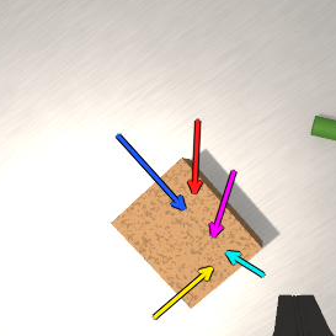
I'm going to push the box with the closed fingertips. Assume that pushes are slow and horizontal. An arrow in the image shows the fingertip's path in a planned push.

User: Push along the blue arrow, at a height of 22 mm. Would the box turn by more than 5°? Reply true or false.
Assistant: true
